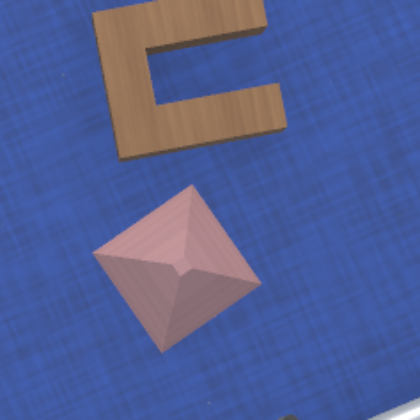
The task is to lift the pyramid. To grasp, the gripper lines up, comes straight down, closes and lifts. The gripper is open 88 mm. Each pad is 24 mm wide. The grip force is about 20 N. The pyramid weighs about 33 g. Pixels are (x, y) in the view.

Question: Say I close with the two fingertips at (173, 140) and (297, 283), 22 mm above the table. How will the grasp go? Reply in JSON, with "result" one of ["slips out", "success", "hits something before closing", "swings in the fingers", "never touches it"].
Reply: {"result": "never touches it"}
